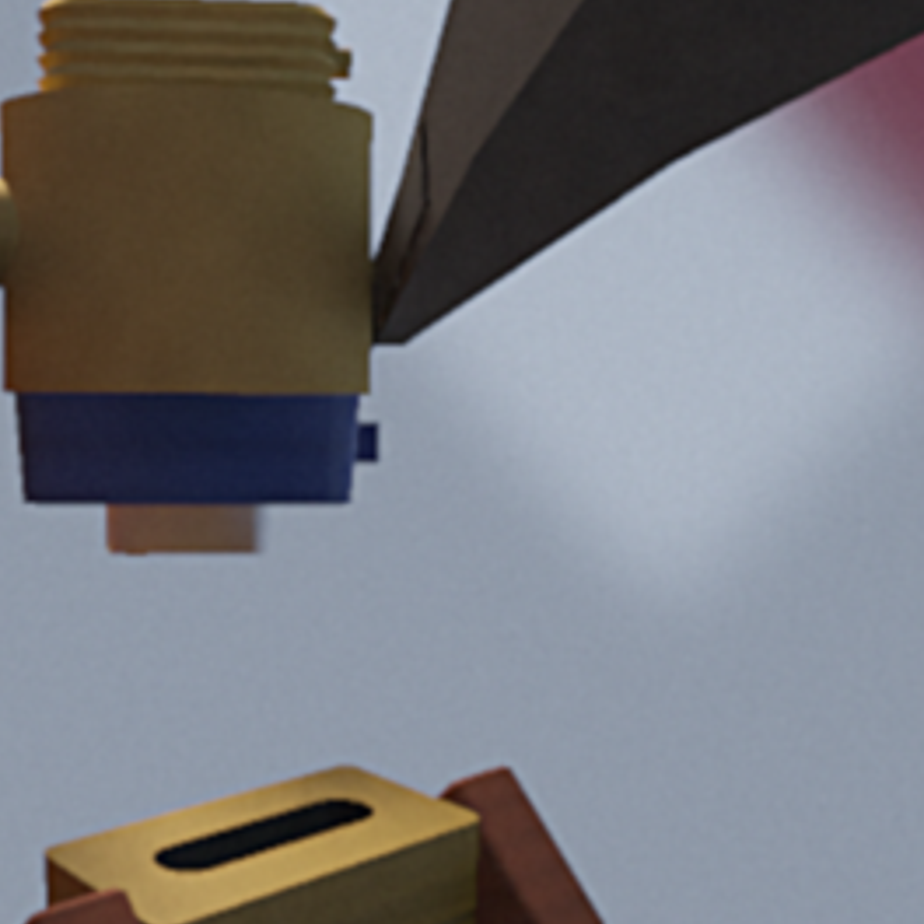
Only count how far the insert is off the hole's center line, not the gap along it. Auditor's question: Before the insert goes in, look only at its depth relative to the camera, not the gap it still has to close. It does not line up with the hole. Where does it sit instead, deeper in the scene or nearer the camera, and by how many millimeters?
Deeper in the scene, 53.6 mm
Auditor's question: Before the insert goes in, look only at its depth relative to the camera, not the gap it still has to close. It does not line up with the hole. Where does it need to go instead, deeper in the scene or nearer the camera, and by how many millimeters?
Nearer the camera, 53.6 mm
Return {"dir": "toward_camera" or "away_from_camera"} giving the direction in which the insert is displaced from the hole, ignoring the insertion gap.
{"dir": "away_from_camera"}
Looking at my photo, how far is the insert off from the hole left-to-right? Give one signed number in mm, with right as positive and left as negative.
-7.1 mm
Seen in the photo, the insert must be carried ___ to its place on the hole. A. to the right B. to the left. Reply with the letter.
A
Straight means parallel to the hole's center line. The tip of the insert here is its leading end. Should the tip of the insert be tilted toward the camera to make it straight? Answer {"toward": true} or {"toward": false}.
{"toward": false}
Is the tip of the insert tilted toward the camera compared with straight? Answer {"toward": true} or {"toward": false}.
{"toward": true}
